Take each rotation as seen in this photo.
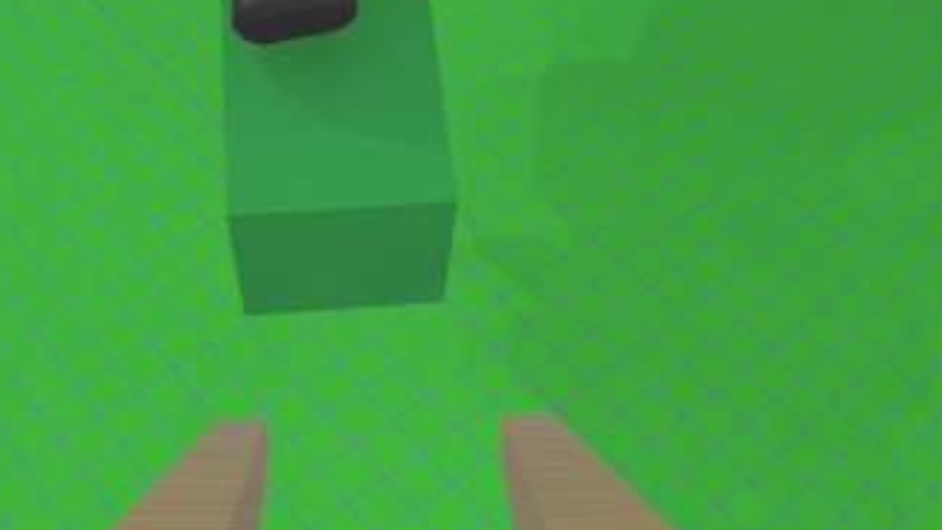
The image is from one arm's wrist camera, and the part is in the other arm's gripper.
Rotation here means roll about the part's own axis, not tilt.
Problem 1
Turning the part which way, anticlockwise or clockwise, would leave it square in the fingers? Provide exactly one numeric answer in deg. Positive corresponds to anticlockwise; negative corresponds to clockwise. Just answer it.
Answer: 11
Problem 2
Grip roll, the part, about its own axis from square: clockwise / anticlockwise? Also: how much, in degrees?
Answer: Clockwise, 11°
